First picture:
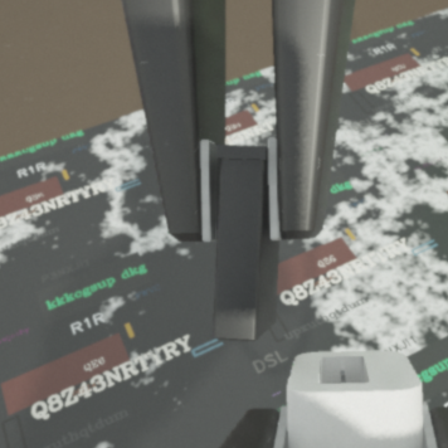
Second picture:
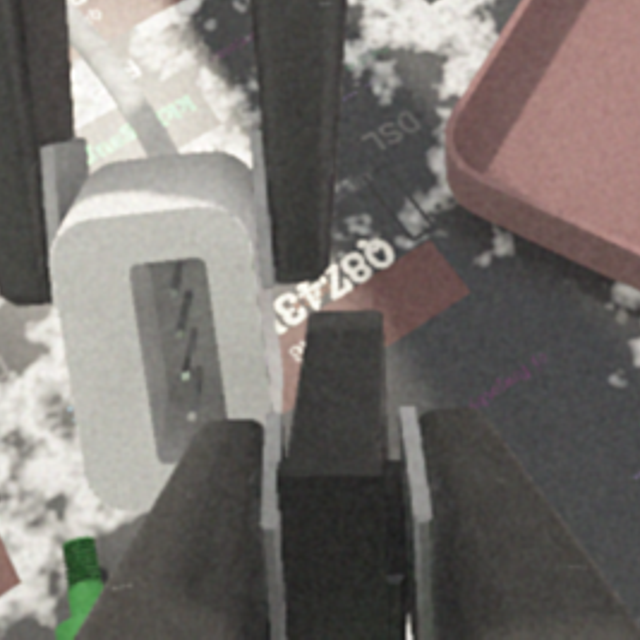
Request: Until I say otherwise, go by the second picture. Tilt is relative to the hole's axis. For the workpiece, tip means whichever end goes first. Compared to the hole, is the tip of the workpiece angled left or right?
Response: Right.
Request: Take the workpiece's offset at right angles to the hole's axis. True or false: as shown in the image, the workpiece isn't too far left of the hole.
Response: True
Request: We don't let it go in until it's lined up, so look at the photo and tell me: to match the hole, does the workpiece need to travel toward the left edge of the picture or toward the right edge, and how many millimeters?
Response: Toward the left edge, 15.8 mm
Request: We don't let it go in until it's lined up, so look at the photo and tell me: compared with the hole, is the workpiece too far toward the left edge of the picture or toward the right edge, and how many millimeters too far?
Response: Toward the right edge, 15.8 mm
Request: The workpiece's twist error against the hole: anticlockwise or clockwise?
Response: The twist error is clockwise.
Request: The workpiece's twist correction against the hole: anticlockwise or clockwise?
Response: The twist correction is anticlockwise.
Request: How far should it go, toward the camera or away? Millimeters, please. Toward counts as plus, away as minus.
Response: +0.9 mm
